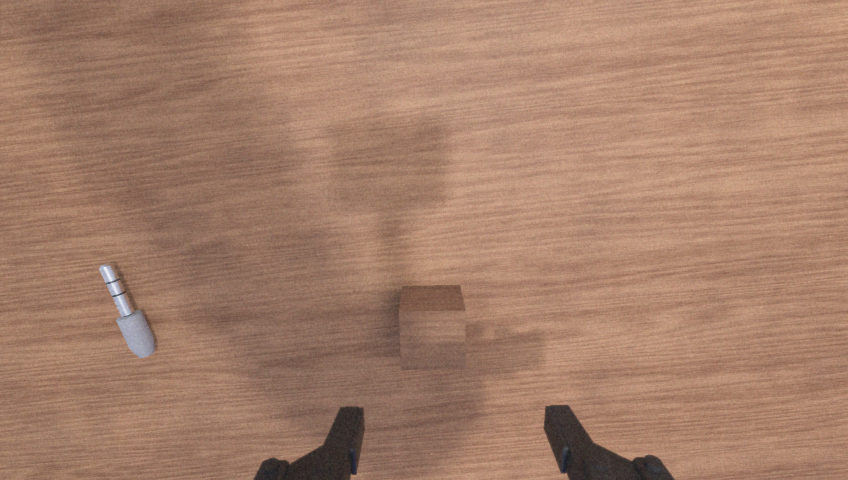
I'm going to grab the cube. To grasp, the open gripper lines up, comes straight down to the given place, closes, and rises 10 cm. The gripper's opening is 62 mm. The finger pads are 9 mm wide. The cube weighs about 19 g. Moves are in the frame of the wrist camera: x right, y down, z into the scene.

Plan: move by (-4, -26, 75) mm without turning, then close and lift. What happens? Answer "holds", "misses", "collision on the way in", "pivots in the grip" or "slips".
holds
